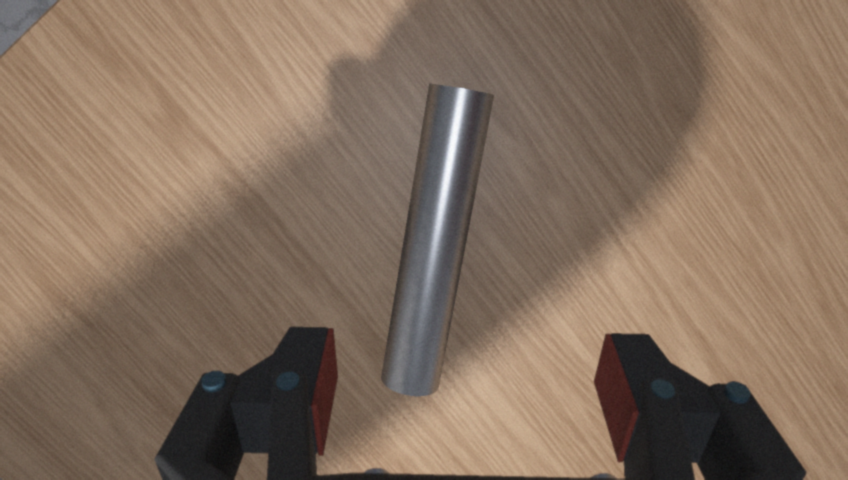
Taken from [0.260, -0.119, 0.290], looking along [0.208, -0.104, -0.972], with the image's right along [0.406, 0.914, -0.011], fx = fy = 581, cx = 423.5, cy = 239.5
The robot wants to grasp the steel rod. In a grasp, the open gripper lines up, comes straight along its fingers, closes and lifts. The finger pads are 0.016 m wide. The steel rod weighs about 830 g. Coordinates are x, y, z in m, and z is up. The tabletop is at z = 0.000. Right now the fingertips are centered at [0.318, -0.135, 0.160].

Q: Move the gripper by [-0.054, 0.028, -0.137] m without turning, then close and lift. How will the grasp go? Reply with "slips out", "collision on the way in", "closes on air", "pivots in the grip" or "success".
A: slips out

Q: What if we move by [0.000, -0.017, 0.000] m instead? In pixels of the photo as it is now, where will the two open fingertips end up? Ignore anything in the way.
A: [273, 378] and [532, 384]

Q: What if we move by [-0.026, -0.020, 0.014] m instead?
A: [188, 310] and [486, 316]

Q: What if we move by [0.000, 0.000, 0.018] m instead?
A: [322, 389] and [623, 395]
